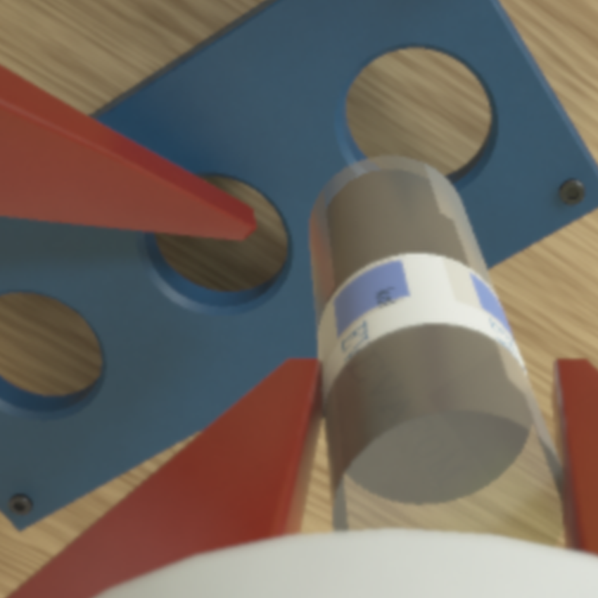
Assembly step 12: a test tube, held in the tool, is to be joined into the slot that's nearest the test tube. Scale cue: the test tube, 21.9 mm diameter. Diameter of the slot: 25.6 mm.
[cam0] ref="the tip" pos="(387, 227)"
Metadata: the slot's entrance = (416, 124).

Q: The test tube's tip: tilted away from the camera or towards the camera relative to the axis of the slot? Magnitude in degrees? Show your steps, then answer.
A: Tip at (387, 227)
50 mm back along its center line: (428, 408)
If it were straight, that would be at (356, 411)
The difference has a component of 10.9 px towards the camera
At about 8.2 px/mm, that's 10.9 / 8.2 = 1.3 mm
Its rear end leans asin(1.3 / 50) = 1° that way, so its tip points away from the camera
Final answer: away, 1 degree
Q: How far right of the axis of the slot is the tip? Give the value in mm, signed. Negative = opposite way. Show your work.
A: Tip at (387, 227), slot at (416, 124)
Gap along the axis ≈ 45.0 mm
Pushed straight in, it lands at (404, 126)
Its miss has a component of 11.6 px left
Scale that way ≈ 5.86 px/mm
Offset = 11.6 / 5.86 = 2.0 mm
Final answer: -2.0
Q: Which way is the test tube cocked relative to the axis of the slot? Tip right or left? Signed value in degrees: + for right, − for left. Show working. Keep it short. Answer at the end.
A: Tip at (387, 227)
50 mm back along its center line: (428, 408)
If it were straight, that would be at (356, 411)
The difference has a component of 70.1 px right
At about 9.56 px/mm, that's 70.1 / 9.56 = 7.3 mm
Its rear end leans asin(7.3 / 50) = 8° that way, so its tip points left
Final answer: -8
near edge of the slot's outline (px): (428, 51)
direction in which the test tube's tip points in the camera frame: [-0.15, -0.46, 0.88]
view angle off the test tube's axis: 23 degrees
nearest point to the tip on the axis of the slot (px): (402, 225)
